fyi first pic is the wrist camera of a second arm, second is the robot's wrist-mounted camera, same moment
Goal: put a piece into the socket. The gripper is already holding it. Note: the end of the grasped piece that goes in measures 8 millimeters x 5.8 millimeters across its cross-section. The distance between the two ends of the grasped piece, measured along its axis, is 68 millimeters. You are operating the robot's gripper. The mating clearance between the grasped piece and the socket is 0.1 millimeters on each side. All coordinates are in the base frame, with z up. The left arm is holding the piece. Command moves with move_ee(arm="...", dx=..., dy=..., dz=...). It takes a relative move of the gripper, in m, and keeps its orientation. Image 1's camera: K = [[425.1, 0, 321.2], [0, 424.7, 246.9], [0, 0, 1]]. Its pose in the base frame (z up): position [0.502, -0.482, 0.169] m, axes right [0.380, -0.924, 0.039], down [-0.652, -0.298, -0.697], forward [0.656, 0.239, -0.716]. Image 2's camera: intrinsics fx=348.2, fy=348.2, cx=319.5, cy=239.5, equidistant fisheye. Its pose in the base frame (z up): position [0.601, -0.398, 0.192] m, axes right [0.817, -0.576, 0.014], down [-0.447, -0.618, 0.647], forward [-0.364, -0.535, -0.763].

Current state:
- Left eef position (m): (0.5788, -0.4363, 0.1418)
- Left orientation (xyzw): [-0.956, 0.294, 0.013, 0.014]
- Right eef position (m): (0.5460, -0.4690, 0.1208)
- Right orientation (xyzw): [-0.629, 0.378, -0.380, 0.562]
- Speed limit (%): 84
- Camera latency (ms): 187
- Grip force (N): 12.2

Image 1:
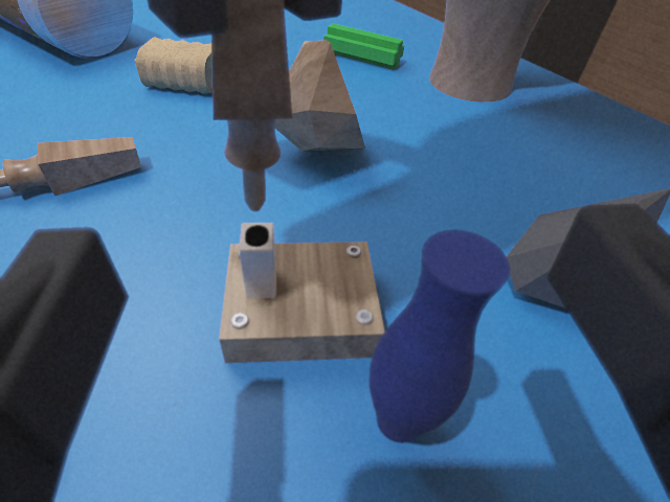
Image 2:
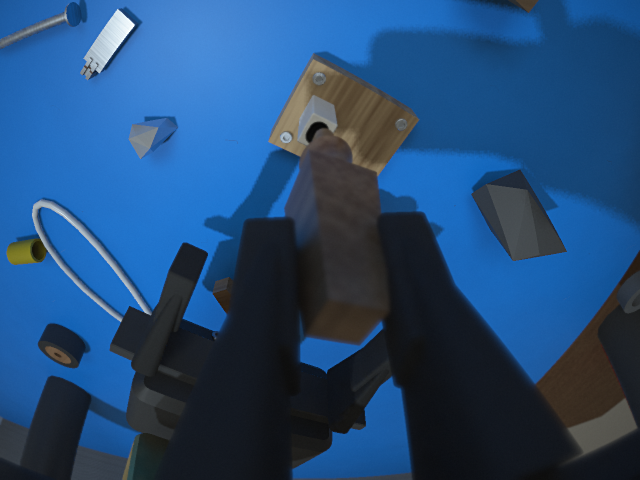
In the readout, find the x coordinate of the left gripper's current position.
0.5788 m
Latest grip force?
12.2 N
